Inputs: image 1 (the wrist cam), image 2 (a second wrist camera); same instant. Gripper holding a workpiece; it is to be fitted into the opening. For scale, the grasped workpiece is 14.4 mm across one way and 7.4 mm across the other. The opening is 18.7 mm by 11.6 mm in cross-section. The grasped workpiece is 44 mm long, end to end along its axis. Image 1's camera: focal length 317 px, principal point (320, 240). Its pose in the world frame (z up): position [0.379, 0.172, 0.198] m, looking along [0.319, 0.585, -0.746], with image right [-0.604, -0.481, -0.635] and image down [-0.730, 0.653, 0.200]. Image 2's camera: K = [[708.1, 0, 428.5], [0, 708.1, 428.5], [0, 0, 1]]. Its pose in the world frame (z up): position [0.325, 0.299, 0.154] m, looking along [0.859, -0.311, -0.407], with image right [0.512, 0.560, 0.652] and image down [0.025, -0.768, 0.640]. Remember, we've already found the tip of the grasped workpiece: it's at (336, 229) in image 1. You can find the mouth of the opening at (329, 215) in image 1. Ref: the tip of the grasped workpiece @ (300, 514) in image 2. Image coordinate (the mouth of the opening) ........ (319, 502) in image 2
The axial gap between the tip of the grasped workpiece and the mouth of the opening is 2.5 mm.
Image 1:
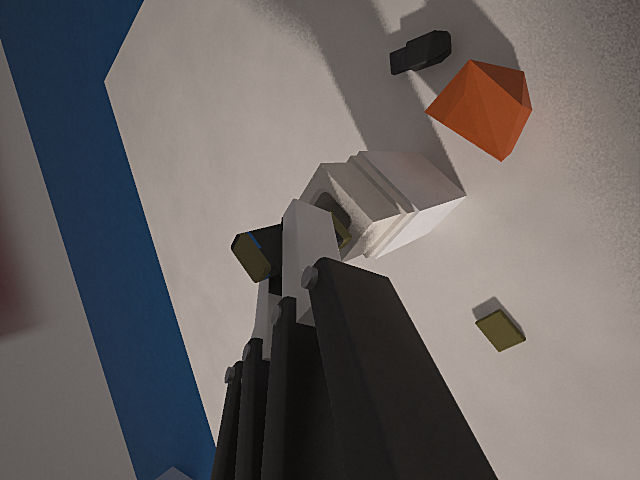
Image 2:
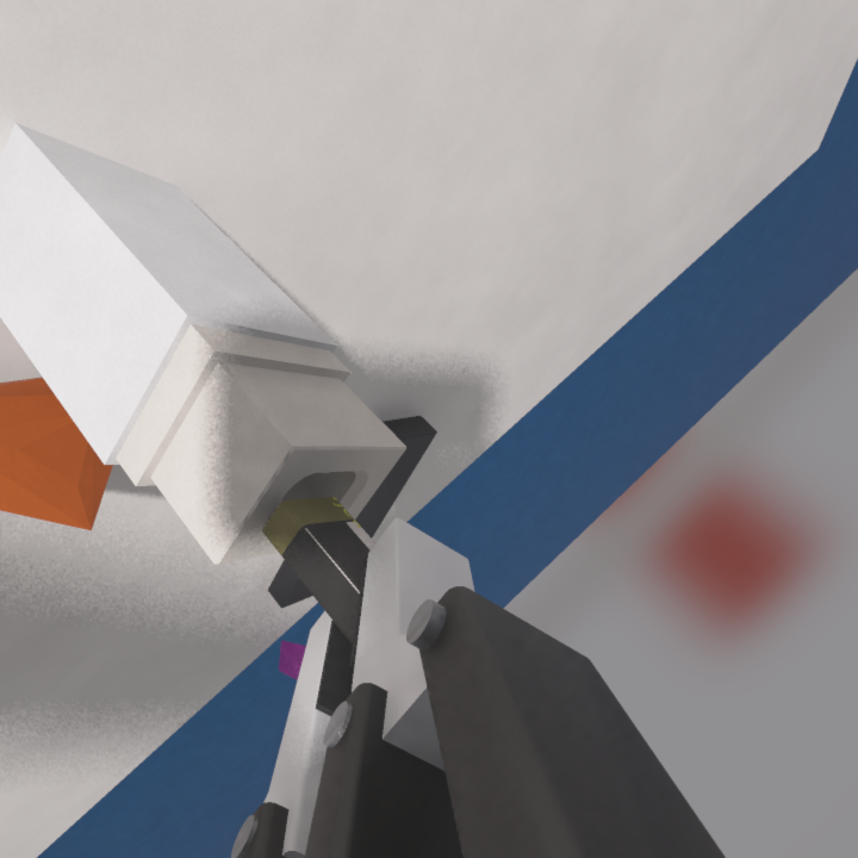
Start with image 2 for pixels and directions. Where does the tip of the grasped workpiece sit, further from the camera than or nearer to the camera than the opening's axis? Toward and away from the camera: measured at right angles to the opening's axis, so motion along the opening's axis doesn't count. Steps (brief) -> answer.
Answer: Image 2: leading end at (300, 514), opening at (319, 502)
Image 1: leading end at (336, 229), opening at (329, 215)
Let g be the gap along the axis, d the offset away from image 2's camera, and s the offset to the right in image 2
s ≈ -3.8 mm
In image 2 it looks -0.6 mm out along the axis: 0.9 g + 0.43 d + 0.01 s = -0.6
In image 1 it looks 6.2 mm across the axis (down is positive): -1.0 d + 0.04 s = 6.2
Solving: g = 2.4 mm, d = -6.4 mm
Answer: Nearer
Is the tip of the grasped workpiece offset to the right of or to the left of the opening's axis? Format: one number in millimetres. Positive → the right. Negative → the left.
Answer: -3.8
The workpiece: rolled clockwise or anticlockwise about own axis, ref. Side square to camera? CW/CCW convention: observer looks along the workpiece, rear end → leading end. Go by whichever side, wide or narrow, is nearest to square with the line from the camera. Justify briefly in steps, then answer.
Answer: Across its leading end, its midline runs from (289, 530) to (311, 498)
Square to the camera, that would run from (283, 528) to (317, 500)
So it's rolled about 33° anticlockwise
Answer: Anticlockwise
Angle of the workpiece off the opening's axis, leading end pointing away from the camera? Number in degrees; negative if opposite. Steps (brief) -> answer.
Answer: If it were straight, the workpiece would be seen about 64° from end-on
It's seen about 63° from end-on
Its rear end leans 64 - 63 = 1° nearer to the camera, so its leading end points further from the camera
Answer: +1
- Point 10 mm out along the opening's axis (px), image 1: (312, 218)
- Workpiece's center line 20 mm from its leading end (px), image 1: (302, 240)
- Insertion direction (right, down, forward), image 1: [0.64, -0.20, 0.75]
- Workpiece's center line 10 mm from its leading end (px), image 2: (335, 556)
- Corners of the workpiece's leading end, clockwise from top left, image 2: (281, 499), (338, 496), (316, 527), (259, 533)
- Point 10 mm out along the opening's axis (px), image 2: (353, 541)
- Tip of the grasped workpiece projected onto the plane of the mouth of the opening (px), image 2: (292, 504)
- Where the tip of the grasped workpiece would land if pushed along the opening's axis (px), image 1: (340, 228)
